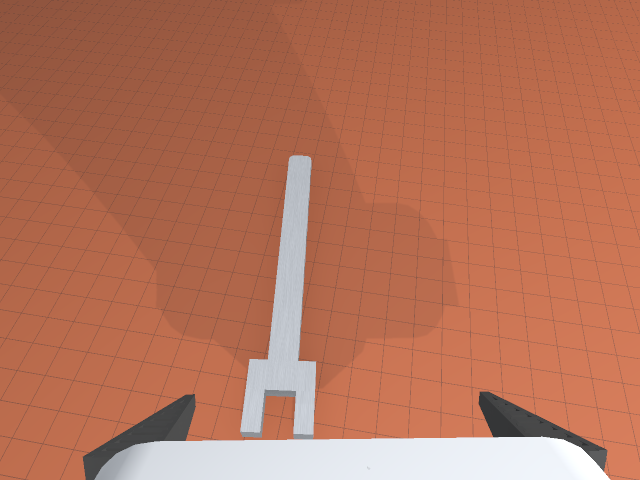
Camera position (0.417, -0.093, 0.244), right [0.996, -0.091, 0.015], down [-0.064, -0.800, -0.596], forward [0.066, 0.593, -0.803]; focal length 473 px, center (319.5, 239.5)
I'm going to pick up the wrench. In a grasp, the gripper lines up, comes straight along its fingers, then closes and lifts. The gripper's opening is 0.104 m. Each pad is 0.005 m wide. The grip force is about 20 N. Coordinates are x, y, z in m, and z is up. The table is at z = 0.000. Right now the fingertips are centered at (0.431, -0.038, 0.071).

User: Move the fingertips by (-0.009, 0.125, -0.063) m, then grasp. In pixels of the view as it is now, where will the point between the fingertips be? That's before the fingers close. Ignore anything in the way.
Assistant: (296, 234)

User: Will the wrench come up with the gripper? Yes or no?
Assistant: Yes

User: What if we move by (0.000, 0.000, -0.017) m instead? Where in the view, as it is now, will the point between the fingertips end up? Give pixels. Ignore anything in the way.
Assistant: (336, 413)

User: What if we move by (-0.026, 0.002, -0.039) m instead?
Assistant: (272, 430)

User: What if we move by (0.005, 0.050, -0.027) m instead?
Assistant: (334, 312)

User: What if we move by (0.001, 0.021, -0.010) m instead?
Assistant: (333, 355)

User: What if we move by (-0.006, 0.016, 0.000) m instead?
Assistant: (318, 359)
